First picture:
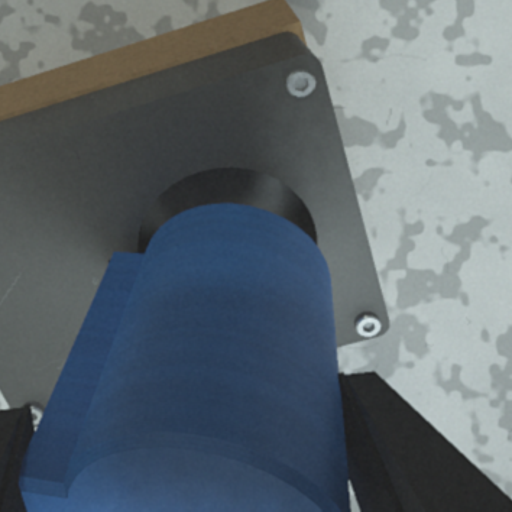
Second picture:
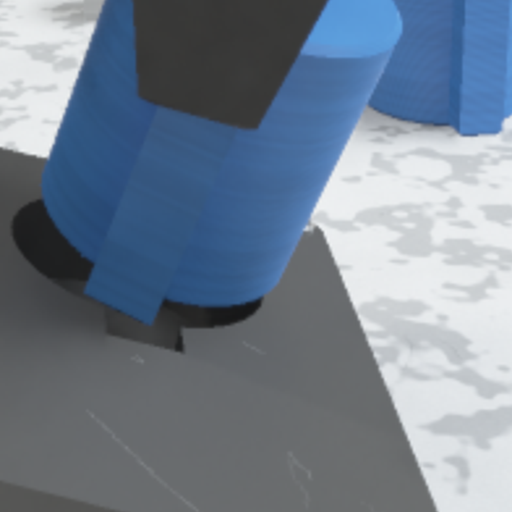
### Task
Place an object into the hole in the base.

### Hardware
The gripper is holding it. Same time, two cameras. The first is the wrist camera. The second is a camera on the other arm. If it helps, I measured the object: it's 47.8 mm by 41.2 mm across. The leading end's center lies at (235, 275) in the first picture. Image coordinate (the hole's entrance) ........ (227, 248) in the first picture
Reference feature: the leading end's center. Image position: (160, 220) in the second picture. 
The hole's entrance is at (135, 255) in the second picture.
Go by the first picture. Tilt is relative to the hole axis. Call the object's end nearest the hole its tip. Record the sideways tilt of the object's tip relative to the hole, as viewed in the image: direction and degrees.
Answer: Right, 11°
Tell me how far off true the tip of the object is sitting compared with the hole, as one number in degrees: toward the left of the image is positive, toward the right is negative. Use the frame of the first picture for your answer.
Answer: -11°
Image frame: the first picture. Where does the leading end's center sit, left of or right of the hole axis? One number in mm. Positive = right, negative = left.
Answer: +1.1
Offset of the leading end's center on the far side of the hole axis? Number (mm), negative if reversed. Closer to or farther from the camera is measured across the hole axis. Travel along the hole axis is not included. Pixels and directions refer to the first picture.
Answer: +2.2
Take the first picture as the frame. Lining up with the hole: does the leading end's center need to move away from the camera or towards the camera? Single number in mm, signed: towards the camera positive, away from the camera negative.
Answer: +2.2
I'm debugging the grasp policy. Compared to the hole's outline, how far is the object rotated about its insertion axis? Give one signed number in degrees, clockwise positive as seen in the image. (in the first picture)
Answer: 15°
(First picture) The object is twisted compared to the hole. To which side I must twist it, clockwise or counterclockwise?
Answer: Counterclockwise
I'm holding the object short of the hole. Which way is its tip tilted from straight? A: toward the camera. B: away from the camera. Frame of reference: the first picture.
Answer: A
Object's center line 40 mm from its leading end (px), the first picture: (209, 474)
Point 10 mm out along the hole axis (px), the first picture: (230, 277)
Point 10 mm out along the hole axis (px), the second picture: (151, 201)
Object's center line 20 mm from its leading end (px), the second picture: (201, 123)
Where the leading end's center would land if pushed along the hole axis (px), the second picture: (149, 257)
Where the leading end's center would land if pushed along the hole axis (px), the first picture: (233, 256)
